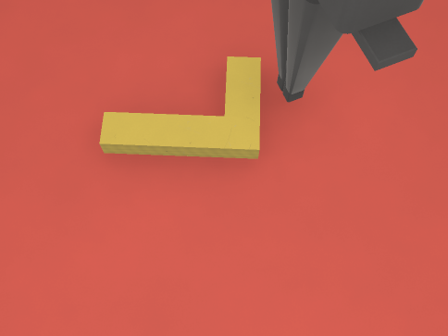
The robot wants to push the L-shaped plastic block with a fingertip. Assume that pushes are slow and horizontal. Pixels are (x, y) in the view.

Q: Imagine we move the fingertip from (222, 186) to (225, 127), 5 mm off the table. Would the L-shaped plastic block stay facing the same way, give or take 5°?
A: No
